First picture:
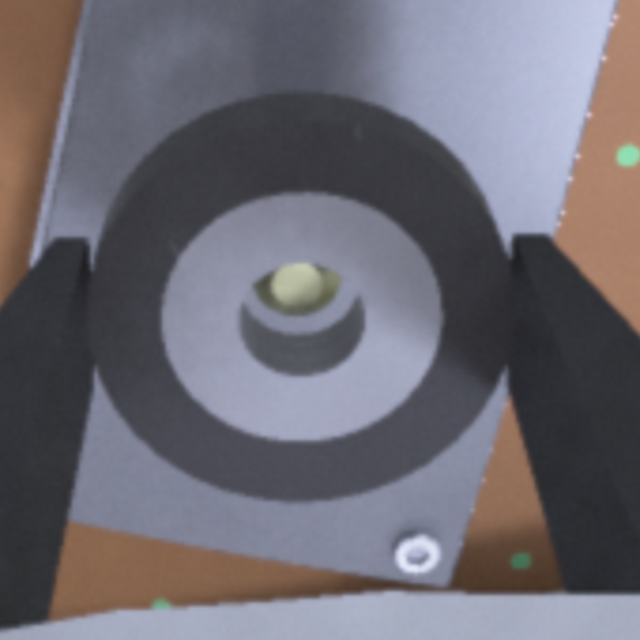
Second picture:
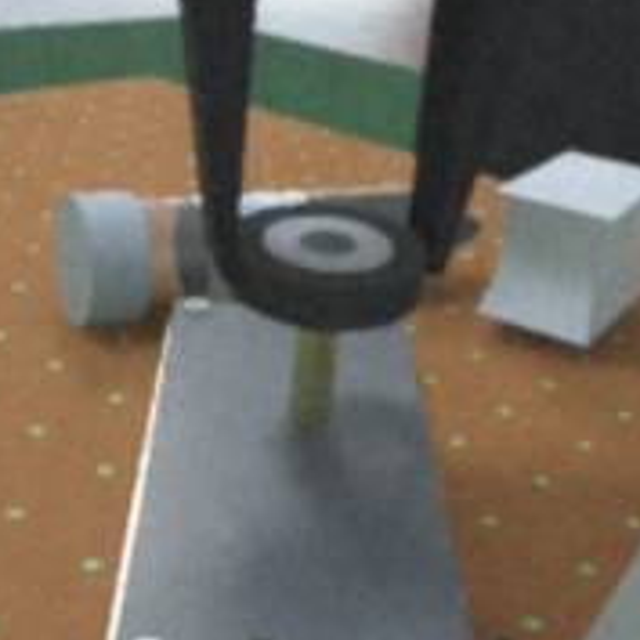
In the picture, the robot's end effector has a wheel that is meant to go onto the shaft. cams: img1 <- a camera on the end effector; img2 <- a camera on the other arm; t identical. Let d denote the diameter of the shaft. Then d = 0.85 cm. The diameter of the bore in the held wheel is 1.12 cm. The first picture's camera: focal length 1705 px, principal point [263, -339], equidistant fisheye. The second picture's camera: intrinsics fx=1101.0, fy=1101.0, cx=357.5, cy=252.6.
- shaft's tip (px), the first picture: [297, 284]
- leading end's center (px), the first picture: [299, 280]
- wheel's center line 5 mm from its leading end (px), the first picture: [300, 302]
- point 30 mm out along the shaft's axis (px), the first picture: [305, 435]
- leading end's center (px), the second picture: [323, 285]
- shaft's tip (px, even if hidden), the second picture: [323, 285]
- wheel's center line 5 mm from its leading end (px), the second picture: [326, 262]
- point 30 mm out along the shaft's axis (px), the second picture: [340, 139]
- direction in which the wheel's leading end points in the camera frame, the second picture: [-0.11, 0.90, 0.42]
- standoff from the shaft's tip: 0.3 mm
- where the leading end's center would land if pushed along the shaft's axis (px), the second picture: [323, 286]
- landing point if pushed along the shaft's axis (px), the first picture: [299, 279]

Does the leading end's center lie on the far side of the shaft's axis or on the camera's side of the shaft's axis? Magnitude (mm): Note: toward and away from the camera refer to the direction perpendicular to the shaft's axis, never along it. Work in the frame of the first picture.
0.5 mm to the camera's side

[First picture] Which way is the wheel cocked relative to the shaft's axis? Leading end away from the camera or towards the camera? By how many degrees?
0.0 deg
